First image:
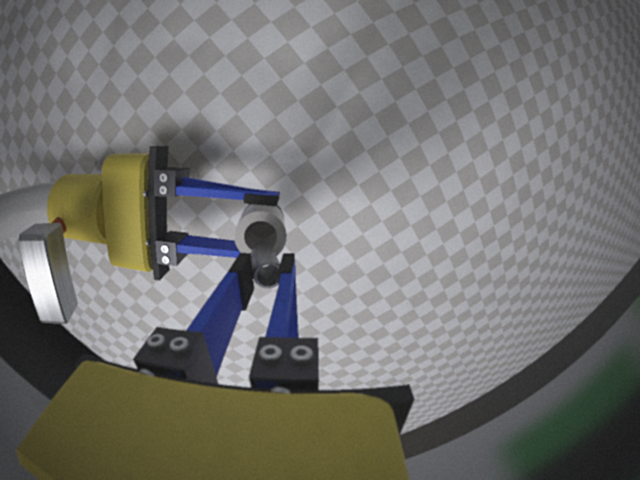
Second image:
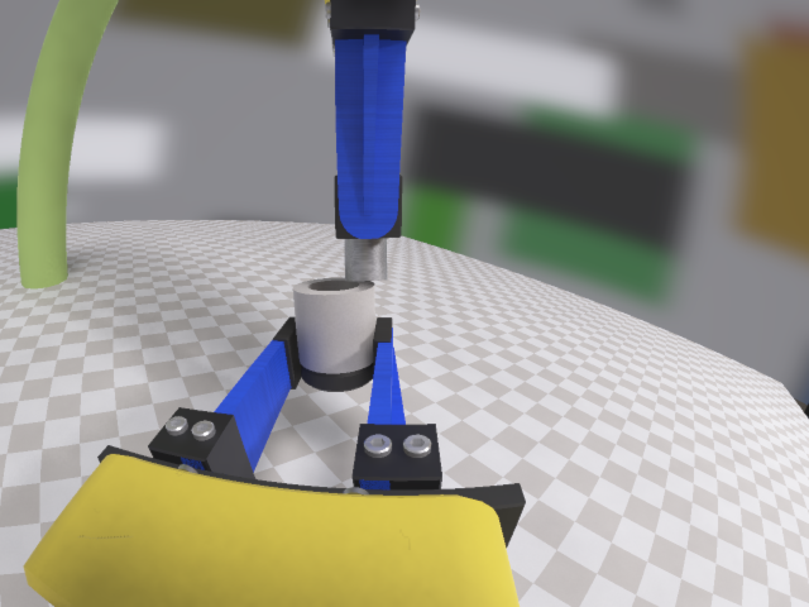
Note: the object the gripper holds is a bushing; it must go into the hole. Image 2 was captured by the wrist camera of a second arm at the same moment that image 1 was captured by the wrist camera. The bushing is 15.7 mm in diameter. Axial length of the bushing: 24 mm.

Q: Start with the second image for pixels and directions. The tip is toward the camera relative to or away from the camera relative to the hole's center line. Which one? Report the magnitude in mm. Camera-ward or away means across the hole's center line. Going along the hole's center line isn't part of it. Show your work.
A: The second image: tip at (366, 280), hole at (333, 285)
The first image: tip at (262, 257), hole at (260, 237)
Let g be the gap along the axis, d the offset away from the second image's camera, and s the offset to the right in the second image
s ≈ 12.2 mm
In the second image it looks 1.3 mm out along the axis: 0.98 g + 0.2 d - 0.01 s = 1.3
In the first image it looks 2.7 mm across the axis (right is positive): 0.98 d + 0.21 s = 2.7
Solving: g = 1.4 mm, d = 0.1 mm
Final answer: Away, 0.1 mm
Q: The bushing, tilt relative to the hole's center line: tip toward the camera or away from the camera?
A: Toward
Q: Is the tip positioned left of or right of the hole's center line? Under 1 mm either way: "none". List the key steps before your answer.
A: Tip at (366, 280), hole at (333, 285)
Gap along the axis ≈ 1.4 mm
Pushed straight in, it lands at (366, 283)
Its miss has a component of 32.8 px right
Scale that way ≈ 2.69 px/mm
Offset = 32.8 / 2.69 = 12.2 mm
Final answer: Right
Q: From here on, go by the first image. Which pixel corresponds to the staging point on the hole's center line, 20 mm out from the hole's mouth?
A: (258, 249)
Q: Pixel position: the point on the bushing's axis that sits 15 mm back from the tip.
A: (266, 268)
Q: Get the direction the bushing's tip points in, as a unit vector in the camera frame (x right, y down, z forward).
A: [-0.31, -0.32, 0.90]
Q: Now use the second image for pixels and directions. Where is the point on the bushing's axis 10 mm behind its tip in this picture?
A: (365, 253)
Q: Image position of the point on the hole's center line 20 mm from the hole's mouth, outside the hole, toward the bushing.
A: (331, 230)
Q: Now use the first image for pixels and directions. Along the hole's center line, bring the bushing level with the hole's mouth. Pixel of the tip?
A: (262, 256)
